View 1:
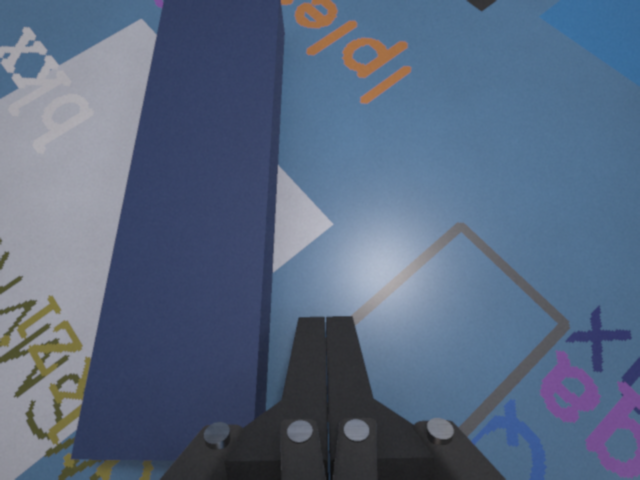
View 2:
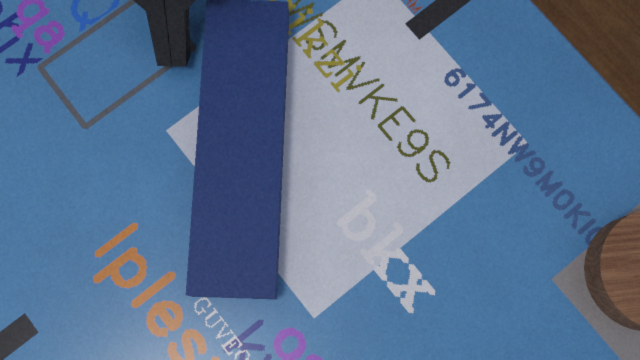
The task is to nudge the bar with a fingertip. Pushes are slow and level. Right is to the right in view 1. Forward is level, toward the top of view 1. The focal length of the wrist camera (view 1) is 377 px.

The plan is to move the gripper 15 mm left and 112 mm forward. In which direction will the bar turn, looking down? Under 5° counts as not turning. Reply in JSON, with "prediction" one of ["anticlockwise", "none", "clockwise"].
{"prediction": "none"}
